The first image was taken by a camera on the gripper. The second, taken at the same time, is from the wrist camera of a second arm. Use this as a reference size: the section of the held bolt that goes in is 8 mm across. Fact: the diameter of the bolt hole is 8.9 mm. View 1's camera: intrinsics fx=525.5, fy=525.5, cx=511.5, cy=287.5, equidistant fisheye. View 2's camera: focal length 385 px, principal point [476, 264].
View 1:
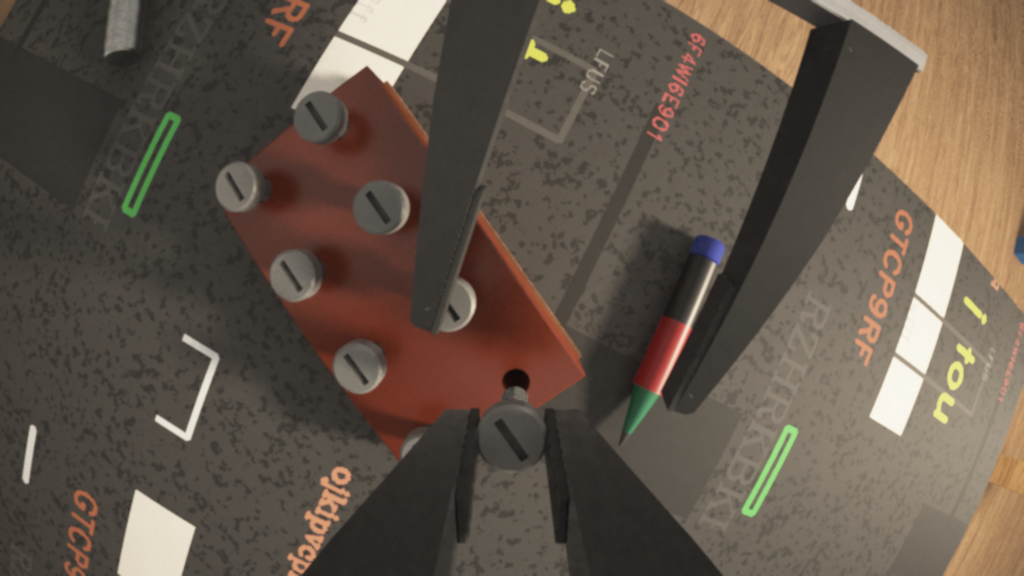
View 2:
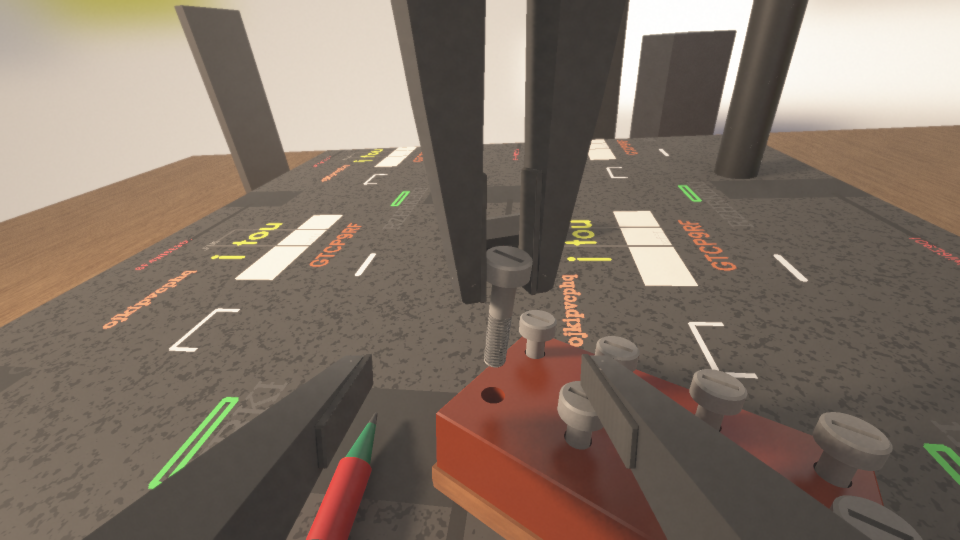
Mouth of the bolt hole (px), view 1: [516, 382]
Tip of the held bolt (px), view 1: [514, 399]
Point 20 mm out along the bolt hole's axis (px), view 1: [515, 403]
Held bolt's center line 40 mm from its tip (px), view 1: [511, 437]
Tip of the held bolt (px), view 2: [494, 360]
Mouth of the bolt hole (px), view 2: [492, 394]
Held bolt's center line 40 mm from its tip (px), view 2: [507, 261]
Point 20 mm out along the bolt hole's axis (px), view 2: [495, 349]
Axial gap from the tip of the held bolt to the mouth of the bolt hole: 15 mm
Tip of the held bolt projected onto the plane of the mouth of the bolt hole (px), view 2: [492, 393]
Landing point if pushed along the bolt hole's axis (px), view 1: [515, 384]

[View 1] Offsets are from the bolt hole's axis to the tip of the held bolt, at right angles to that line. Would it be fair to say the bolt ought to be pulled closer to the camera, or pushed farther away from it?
pulled

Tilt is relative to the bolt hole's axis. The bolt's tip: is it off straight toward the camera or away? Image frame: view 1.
Away, by 7°.

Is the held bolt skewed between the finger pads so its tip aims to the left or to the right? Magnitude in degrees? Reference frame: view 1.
Right, 1°

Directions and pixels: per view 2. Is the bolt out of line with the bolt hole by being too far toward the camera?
No

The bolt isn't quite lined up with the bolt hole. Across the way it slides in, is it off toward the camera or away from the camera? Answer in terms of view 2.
away

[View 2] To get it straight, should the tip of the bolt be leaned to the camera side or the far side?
Lean it 6° to the camera side.

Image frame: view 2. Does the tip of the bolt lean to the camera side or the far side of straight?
It leans to the far side, by 6°.
